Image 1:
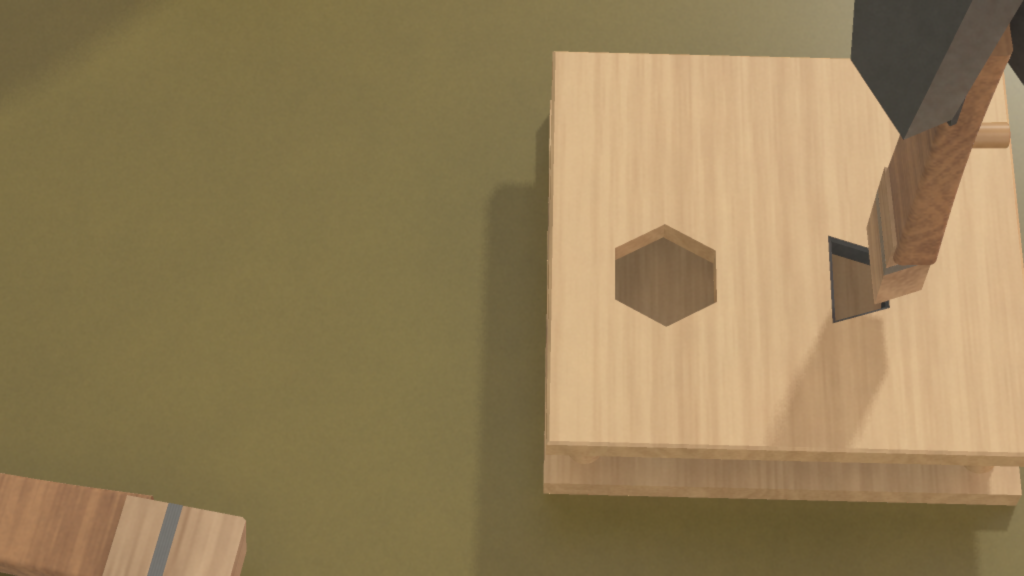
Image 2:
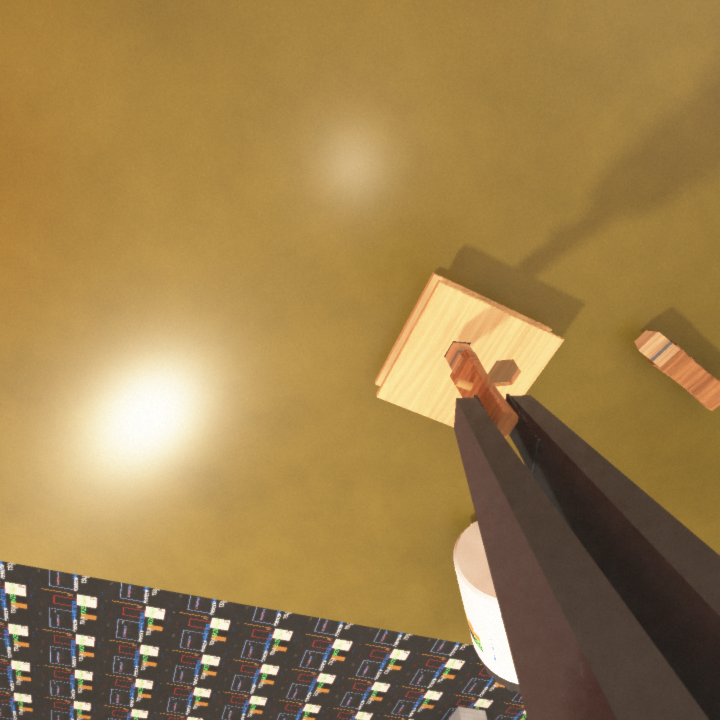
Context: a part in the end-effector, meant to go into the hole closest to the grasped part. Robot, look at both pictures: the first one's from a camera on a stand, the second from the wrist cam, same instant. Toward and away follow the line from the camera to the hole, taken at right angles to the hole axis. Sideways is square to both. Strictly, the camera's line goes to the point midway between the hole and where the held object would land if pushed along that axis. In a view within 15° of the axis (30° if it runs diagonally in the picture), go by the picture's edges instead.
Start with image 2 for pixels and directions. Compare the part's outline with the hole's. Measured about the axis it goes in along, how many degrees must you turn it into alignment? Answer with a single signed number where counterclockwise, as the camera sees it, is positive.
-2.0 degrees
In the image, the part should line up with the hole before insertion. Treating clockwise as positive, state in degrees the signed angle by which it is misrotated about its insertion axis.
-2.0°
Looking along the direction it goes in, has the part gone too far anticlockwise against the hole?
Yes
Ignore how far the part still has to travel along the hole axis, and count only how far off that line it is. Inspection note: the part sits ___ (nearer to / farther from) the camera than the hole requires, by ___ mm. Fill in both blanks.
Nearer to, 4.0 mm
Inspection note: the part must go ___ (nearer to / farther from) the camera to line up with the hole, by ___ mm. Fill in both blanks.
Farther from, 4.0 mm
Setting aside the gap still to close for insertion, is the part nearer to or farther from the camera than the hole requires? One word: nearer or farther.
nearer
